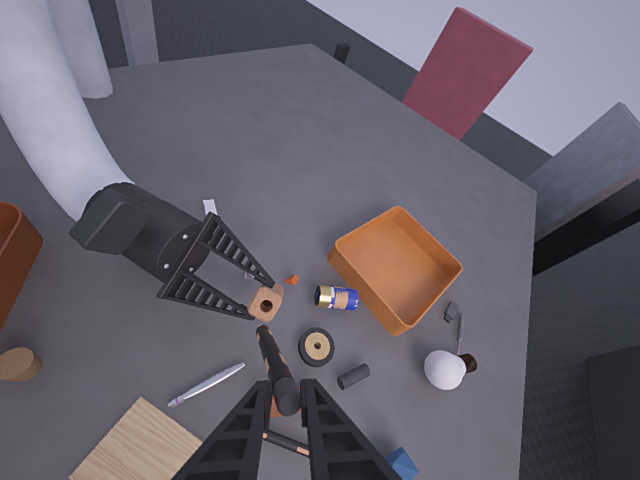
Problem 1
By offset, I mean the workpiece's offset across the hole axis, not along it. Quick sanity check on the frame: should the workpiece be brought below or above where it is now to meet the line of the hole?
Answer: Above

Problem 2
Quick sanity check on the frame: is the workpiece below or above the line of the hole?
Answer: Below

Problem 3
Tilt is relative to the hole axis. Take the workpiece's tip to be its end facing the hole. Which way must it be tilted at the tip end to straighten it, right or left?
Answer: right

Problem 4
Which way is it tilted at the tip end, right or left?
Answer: left

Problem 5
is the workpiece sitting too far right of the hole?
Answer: no
